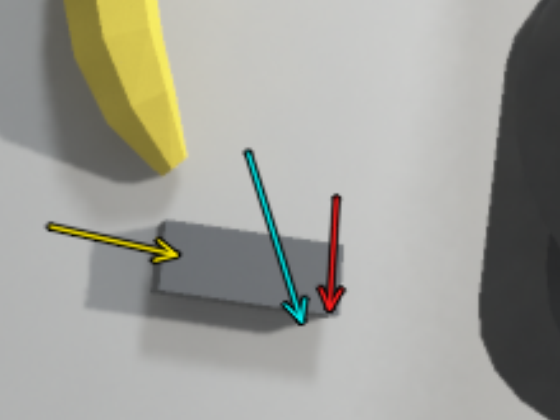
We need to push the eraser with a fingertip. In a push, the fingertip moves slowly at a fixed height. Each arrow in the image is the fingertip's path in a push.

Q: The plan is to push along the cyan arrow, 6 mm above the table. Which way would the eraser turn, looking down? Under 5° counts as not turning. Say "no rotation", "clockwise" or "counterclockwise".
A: clockwise
